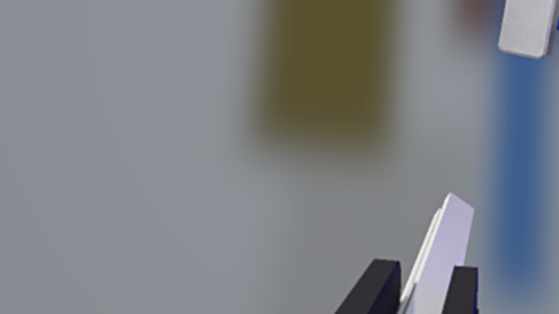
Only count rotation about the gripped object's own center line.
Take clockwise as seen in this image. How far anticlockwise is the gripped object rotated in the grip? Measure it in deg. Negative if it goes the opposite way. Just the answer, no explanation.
-31

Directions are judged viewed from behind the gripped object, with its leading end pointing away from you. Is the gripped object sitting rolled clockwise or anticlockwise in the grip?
clockwise

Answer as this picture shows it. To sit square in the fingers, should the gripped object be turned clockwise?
no
